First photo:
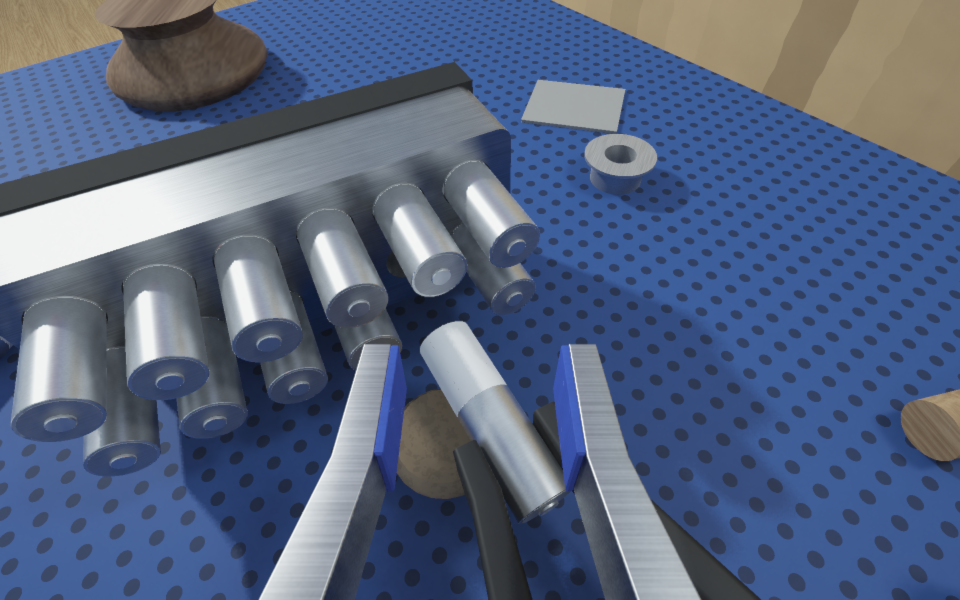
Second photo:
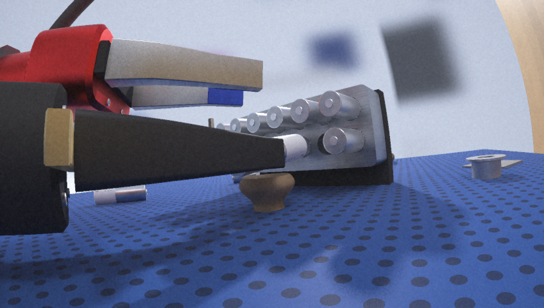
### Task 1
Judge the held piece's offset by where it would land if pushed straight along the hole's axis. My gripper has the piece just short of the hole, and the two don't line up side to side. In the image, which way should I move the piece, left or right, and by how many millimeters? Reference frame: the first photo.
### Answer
Right, 4 mm

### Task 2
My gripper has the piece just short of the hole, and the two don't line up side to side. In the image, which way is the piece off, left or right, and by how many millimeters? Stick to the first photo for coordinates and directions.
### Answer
Left, 4 mm

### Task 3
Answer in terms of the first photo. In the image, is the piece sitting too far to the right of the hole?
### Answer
No

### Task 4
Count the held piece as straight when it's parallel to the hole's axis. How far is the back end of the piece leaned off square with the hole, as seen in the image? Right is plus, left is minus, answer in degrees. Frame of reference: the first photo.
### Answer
2.8°

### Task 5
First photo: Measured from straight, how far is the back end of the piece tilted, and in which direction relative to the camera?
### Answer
6.4°, away from the camera

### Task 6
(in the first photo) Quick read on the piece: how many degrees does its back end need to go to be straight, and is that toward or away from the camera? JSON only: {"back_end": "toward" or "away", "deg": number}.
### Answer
{"back_end": "toward", "deg": 6.4}
